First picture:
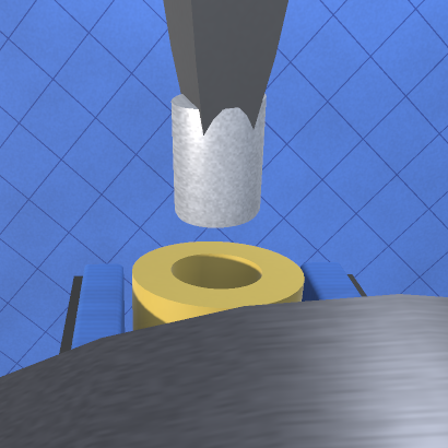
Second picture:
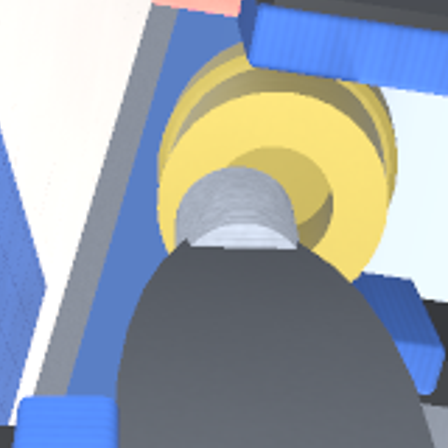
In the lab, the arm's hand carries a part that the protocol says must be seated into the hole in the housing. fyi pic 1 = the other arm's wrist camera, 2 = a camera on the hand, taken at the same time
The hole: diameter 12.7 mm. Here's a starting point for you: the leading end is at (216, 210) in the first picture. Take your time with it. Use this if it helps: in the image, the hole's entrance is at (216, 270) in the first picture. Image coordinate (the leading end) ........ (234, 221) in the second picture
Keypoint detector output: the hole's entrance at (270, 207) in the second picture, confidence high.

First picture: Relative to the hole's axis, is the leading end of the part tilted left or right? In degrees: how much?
2 deg right

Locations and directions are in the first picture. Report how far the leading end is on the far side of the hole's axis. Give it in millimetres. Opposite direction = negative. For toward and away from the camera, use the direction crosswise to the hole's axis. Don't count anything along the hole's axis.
+3.4

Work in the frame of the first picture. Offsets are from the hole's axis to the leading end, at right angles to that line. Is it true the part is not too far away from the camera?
No

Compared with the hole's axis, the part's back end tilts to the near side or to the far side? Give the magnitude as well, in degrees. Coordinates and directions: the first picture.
7 deg to the near side

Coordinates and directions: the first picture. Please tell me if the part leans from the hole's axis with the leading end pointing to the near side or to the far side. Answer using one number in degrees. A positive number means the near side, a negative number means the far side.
-7
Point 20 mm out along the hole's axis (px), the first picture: (224, 122)
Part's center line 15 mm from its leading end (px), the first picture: (218, 100)
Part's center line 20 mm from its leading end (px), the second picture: (242, 306)
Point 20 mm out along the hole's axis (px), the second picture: (262, 270)
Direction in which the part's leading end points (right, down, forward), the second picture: [0.09, -0.53, 0.84]
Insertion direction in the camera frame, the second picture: [0.19, -0.46, 0.87]
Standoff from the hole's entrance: 7.6 mm
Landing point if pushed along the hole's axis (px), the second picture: (238, 199)
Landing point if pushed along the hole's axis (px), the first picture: (214, 260)

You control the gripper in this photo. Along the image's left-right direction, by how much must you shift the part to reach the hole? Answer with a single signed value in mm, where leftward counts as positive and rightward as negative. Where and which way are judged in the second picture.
-3.4 mm

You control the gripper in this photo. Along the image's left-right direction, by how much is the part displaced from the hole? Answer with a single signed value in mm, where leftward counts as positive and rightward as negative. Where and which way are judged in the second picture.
+3.4 mm
